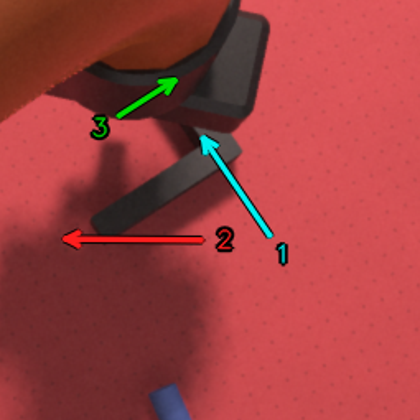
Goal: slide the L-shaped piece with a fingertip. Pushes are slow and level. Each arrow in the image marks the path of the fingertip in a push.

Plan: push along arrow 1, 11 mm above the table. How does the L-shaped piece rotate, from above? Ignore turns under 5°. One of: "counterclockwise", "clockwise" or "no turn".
counterclockwise

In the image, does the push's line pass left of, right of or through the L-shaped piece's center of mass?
Right of it

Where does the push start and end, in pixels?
From (269, 235) to (203, 138)
